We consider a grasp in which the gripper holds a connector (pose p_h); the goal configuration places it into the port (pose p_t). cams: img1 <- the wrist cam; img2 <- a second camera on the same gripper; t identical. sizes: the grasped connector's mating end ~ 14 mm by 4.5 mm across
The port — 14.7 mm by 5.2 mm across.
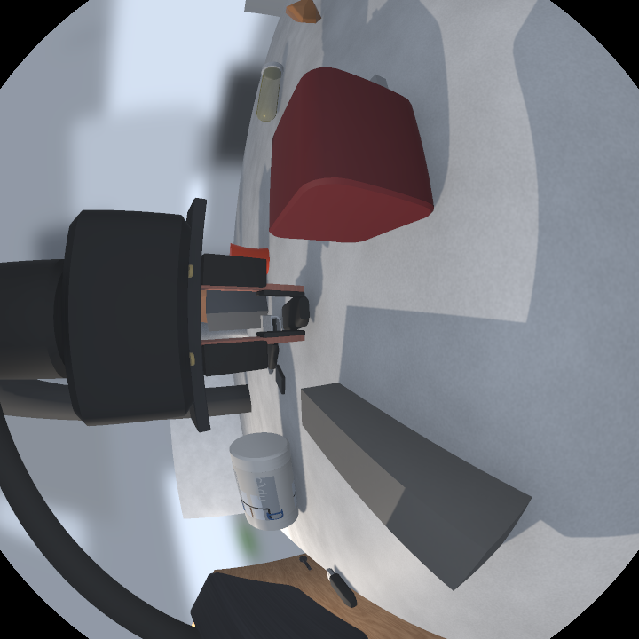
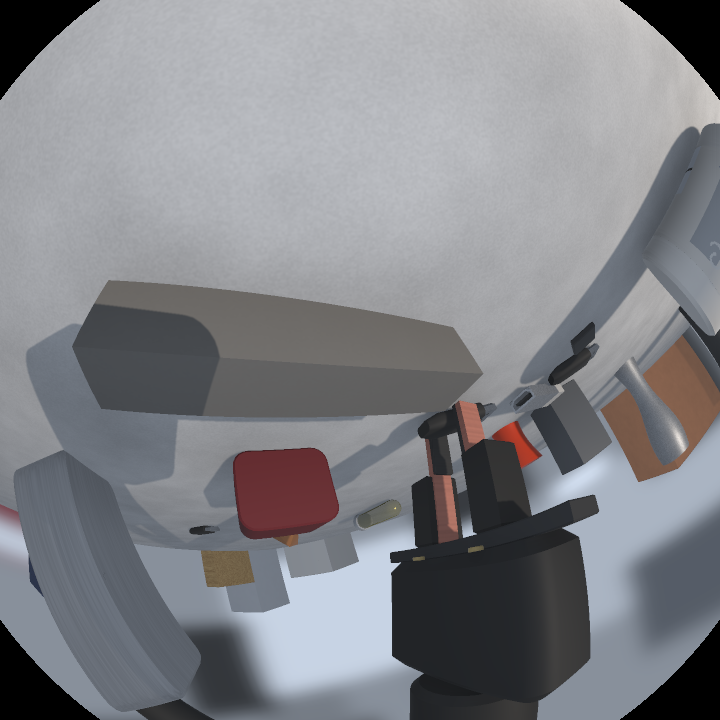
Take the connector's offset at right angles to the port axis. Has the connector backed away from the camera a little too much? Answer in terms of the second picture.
Yes

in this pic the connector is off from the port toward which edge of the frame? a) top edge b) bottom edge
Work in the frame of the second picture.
b

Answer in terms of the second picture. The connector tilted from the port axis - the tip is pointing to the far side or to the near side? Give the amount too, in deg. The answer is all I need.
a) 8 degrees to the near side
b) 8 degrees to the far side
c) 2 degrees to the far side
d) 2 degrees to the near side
a

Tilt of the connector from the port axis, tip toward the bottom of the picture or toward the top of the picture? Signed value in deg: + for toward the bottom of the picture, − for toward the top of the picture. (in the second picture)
-5

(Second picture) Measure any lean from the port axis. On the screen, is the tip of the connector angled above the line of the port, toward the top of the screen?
Yes

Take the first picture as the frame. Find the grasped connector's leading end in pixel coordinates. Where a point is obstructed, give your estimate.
(285, 319)

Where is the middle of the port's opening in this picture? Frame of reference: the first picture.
(276, 327)

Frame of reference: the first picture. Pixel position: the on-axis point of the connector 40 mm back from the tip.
(304, 308)

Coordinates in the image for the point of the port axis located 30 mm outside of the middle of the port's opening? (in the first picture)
(286, 329)

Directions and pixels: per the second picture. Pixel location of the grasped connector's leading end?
(488, 411)

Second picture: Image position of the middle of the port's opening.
(521, 400)

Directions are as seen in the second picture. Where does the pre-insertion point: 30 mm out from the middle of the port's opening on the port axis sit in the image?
(491, 405)

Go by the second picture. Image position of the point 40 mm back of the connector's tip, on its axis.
(423, 429)

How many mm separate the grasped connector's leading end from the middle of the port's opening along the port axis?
27 mm

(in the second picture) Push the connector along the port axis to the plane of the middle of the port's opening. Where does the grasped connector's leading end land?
(515, 406)

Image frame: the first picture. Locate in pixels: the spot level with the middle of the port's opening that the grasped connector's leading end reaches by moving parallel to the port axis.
(275, 319)

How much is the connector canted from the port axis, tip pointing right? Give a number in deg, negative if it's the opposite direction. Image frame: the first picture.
+1
